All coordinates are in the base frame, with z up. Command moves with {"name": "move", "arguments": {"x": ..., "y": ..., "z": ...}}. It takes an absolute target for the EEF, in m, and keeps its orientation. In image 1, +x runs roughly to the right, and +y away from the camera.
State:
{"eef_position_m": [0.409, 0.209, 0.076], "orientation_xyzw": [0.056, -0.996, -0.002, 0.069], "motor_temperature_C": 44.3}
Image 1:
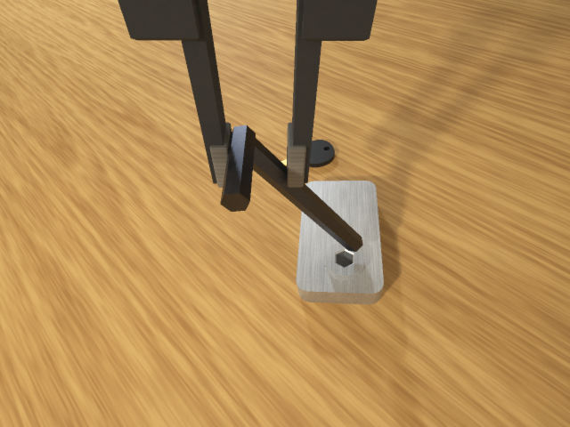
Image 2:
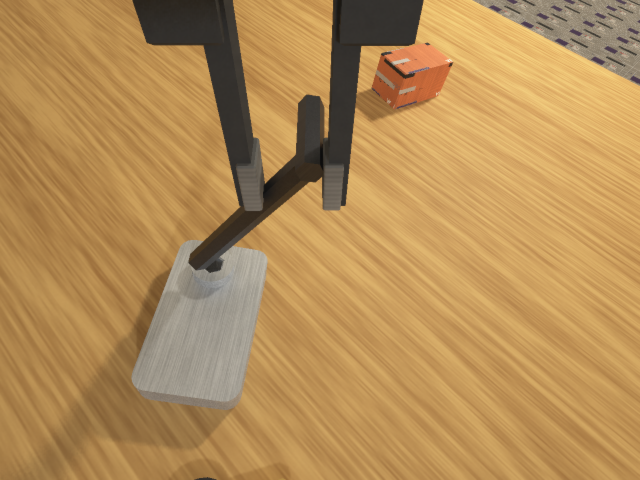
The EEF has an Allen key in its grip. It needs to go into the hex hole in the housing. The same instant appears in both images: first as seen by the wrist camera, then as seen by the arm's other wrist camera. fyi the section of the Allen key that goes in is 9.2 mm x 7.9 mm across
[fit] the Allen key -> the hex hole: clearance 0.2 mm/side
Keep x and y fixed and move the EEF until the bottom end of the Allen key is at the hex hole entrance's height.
{"name": "move", "arguments": {"x": 0.409, "y": 0.209, "z": 0.070}}
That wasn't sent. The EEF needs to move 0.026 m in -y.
{"name": "move", "arguments": {"x": 0.409, "y": 0.183, "z": 0.076}}
